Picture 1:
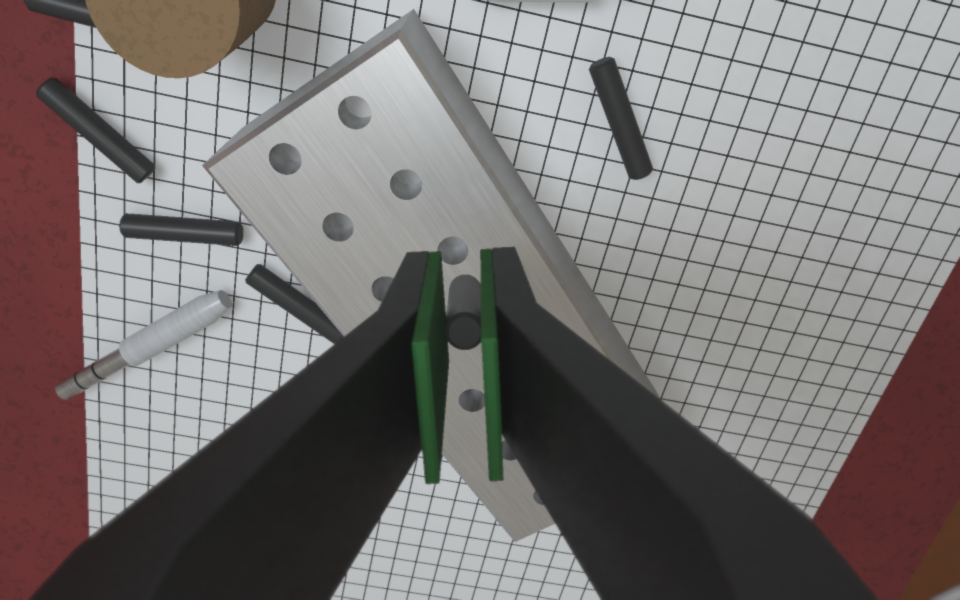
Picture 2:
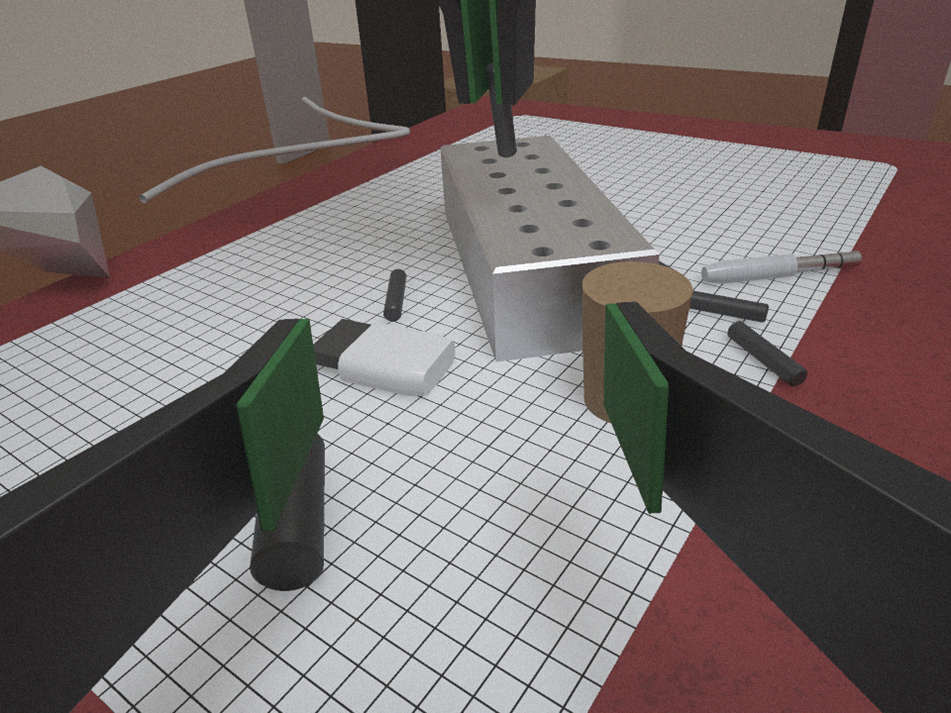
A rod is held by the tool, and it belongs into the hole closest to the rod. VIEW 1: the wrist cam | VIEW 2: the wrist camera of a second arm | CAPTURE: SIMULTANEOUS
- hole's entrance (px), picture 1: (452, 250)
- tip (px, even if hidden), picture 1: (465, 289)
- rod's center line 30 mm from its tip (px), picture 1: (464, 326)
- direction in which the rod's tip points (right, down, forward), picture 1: [-0.02, -0.24, 0.97]
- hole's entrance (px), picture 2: (517, 208)
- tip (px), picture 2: (507, 153)
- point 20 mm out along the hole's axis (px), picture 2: (516, 158)
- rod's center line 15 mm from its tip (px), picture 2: (502, 116)
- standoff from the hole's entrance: 21.4 mm
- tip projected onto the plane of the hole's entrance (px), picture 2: (508, 207)
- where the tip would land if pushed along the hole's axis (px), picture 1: (467, 250)
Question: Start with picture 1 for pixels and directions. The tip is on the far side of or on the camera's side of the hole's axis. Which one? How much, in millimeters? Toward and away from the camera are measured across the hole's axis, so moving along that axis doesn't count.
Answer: camera's side, 0.4 mm
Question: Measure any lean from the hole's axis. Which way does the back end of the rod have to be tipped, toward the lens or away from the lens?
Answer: Away from the lens
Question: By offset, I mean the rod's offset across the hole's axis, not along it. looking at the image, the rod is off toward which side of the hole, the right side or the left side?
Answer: the right side
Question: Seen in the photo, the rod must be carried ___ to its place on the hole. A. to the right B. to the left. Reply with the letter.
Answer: B
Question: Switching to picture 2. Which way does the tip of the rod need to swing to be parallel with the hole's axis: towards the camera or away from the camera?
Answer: towards
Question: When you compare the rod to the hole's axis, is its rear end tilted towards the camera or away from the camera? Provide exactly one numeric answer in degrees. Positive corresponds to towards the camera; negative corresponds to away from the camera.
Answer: 12.5
